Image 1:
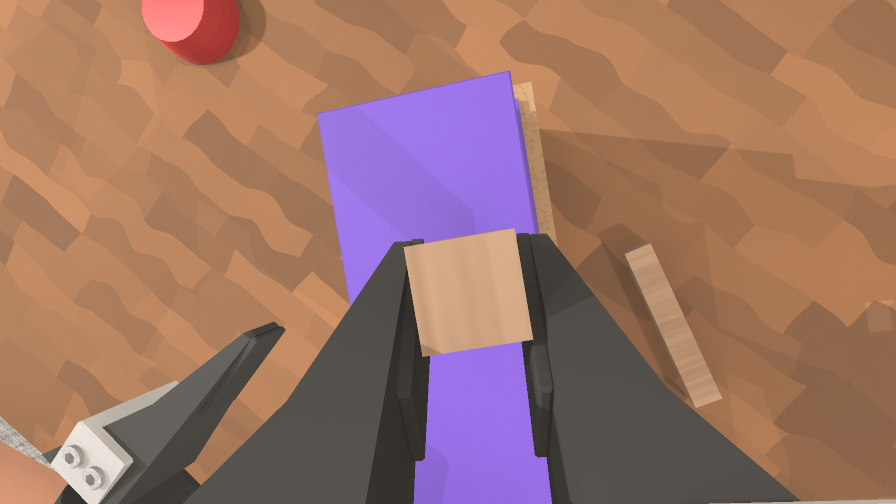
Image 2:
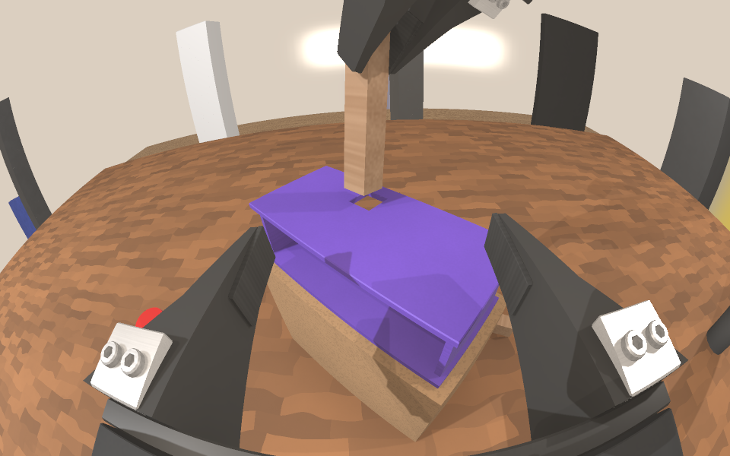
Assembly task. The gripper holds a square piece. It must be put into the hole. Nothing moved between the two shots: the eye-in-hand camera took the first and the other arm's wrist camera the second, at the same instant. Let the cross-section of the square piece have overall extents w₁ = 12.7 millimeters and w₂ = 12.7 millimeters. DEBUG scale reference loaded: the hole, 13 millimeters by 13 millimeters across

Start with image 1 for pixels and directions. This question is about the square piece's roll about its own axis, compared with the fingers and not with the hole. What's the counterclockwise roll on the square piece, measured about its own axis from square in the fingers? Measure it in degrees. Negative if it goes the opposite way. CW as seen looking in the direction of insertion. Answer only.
6.5
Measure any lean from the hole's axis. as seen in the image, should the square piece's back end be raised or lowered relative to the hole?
it should be lowered.
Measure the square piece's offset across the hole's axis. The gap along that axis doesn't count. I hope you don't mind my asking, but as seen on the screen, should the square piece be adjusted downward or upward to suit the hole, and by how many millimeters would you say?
Downward, 2 mm
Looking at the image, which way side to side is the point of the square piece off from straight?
Left
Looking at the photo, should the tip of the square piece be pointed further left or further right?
It should be pointed further right.
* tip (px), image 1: (475, 258)
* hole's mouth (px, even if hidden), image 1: (484, 262)
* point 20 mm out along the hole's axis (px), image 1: (473, 269)
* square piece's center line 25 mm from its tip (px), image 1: (474, 264)
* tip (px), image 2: (363, 188)
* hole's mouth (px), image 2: (368, 199)
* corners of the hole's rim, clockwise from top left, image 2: (349, 201), (367, 190), (387, 198), (369, 210)
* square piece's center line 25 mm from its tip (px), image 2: (364, 136)
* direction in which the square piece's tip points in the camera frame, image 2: [-0.03, 0.86, 0.52]
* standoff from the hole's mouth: 6 mm
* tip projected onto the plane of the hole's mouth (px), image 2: (363, 199)
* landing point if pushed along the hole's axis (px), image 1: (478, 257)
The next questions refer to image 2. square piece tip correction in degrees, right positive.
4.9
